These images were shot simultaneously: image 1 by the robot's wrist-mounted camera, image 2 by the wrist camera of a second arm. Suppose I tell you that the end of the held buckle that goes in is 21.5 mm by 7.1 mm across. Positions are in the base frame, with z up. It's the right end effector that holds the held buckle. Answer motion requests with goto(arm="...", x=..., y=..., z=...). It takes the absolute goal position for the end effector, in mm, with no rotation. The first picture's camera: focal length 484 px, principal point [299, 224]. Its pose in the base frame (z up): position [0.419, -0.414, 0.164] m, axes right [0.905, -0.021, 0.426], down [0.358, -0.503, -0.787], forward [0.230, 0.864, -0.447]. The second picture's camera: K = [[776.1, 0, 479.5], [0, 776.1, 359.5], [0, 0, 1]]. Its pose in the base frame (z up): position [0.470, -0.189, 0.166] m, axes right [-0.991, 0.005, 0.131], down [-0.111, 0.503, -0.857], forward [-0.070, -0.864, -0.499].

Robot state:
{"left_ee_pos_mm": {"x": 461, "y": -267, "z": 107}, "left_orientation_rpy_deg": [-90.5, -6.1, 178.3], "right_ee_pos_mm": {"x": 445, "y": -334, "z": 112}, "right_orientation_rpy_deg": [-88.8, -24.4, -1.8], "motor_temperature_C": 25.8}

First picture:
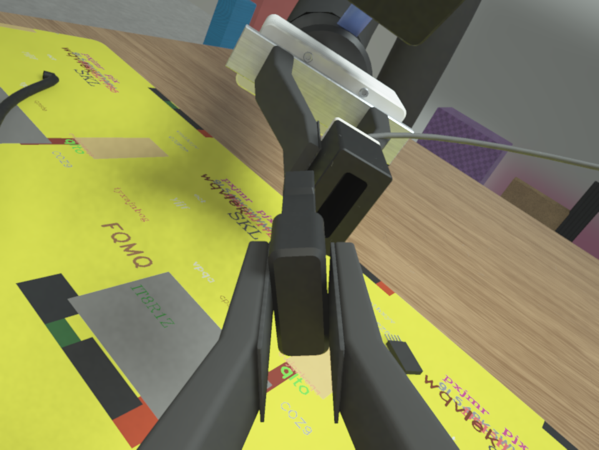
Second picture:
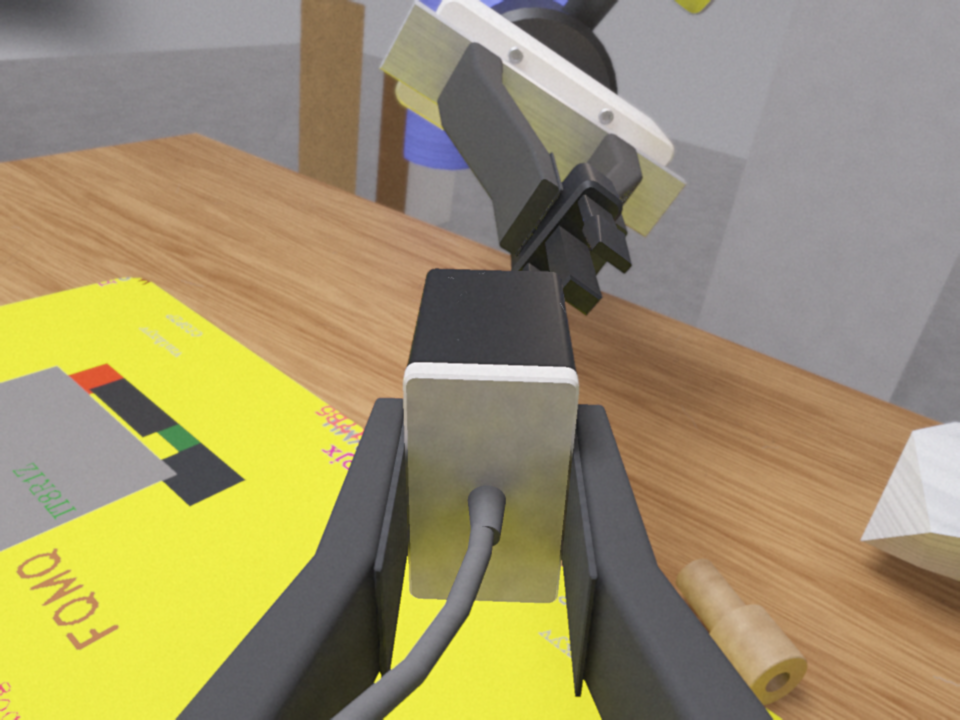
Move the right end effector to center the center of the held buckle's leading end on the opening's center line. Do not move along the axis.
goto(arm="right", x=459, y=-334, z=107)
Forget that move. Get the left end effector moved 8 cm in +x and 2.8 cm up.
goto(arm="left", x=541, y=-267, z=135)
